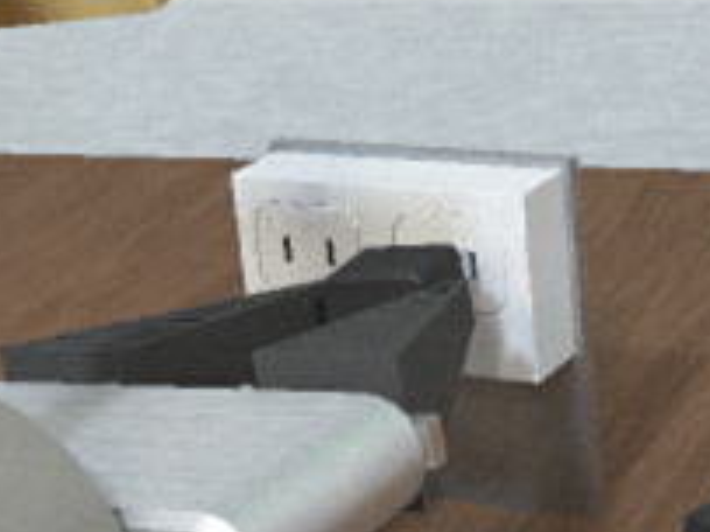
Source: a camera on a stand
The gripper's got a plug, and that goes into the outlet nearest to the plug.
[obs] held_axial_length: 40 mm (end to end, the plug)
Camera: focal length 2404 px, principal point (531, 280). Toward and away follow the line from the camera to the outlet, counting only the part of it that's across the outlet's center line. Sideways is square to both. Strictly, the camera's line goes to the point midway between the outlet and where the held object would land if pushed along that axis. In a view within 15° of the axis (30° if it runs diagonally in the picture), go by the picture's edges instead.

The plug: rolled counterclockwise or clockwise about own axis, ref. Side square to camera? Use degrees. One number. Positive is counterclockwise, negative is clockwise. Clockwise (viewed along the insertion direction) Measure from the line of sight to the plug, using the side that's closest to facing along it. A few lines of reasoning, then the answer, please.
Across its leading end, its midline runs from (442, 248) to (446, 273)
Square to the camera, that would run from (436, 251) to (452, 271)
So it's rolled about 33° clockwise
Answer: -33
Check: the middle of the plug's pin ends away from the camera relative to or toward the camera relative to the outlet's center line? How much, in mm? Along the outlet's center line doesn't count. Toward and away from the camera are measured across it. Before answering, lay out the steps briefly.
Leading end at (444, 261), outlet at (449, 263)
Gap along the axis ≈ 5.4 mm
Pushed straight in, it lands at (454, 254)
Its miss has a component of 9.8 px toward the camera
Scale that way ≈ 3.36 px/mm
Offset = 9.8 / 3.36 = 2.9 mm
Answer: Toward, 2.9 mm
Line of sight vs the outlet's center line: 35°
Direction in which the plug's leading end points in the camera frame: [0.37, -0.33, 0.87]
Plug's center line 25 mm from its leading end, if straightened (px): (393, 295)
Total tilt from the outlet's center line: 5°
